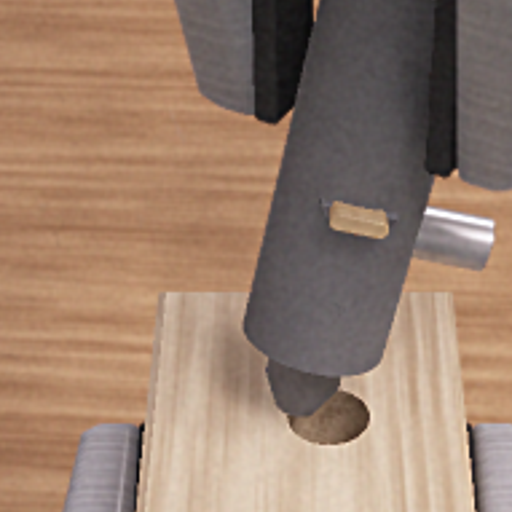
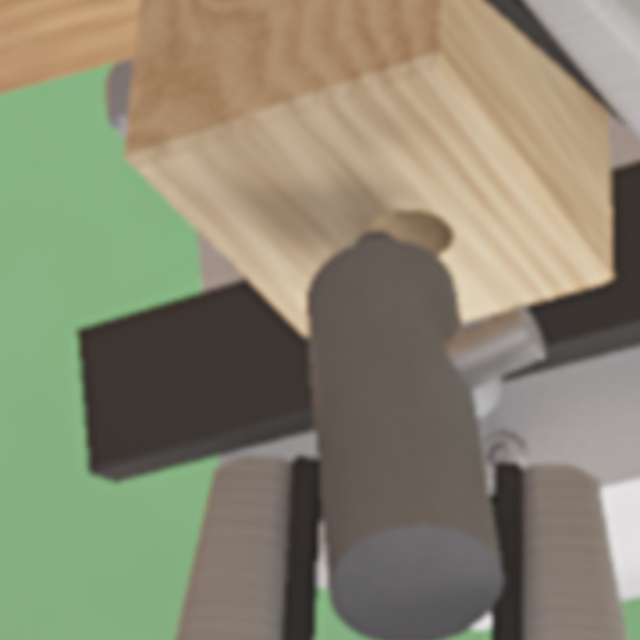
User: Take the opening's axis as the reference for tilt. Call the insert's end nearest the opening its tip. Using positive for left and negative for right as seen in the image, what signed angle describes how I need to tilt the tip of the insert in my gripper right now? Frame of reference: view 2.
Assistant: -6°

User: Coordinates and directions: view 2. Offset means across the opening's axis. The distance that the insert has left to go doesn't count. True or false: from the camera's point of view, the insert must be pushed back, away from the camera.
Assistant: False

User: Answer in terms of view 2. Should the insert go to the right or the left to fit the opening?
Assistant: It should go to the right.

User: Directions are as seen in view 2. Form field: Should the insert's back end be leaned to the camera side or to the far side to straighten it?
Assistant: The back end should be leaned 17° to the far side.

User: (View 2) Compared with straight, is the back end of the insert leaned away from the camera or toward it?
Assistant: Toward the camera
